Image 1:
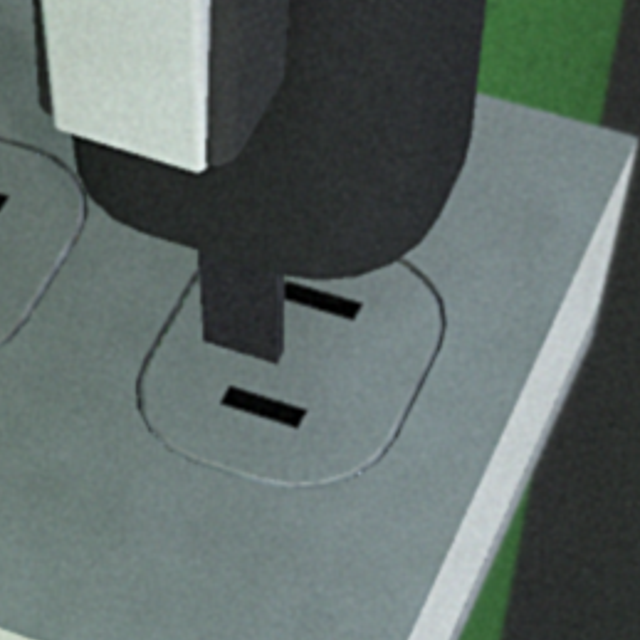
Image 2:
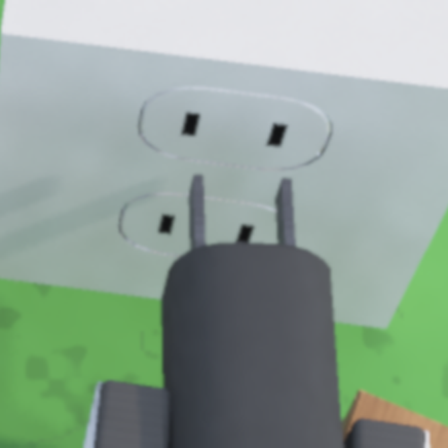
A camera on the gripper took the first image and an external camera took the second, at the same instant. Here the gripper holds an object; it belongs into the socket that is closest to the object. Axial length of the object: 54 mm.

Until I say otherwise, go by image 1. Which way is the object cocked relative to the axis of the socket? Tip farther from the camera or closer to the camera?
Farther
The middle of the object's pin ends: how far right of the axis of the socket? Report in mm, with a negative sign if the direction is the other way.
-2
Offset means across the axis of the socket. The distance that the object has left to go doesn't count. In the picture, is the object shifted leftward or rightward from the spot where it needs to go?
It's shifted leftward.
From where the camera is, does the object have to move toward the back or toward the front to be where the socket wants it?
back
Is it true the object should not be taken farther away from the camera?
No
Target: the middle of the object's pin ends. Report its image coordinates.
x=274, y=288
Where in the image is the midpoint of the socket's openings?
x=292, y=352
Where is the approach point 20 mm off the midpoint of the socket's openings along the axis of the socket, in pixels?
x=301, y=165
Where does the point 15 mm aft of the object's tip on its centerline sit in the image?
x=272, y=151
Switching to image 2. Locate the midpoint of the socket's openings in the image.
x=233, y=129
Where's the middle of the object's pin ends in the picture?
x=239, y=184
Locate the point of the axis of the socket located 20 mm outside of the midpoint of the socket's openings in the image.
x=226, y=252
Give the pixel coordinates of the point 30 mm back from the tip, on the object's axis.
x=248, y=380
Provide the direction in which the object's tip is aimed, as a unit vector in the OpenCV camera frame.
[0.04, -0.84, 0.54]
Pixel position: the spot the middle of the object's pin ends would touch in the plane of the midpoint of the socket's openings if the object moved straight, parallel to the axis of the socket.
x=242, y=135
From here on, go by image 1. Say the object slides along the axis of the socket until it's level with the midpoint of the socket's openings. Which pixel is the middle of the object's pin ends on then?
x=271, y=360
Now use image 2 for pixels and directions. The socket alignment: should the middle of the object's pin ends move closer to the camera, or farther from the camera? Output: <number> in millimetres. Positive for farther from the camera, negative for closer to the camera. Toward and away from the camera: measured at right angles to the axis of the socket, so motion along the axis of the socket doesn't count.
-1
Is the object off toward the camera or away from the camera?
away from the camera
